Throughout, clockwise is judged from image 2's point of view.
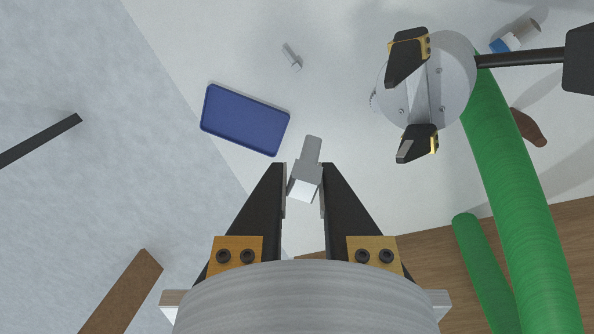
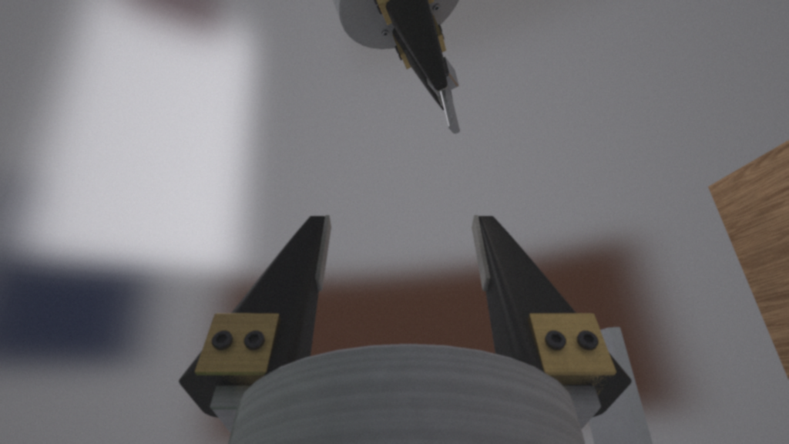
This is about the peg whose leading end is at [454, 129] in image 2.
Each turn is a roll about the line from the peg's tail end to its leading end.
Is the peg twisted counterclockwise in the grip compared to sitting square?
yes

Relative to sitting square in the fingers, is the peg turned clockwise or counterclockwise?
counterclockwise
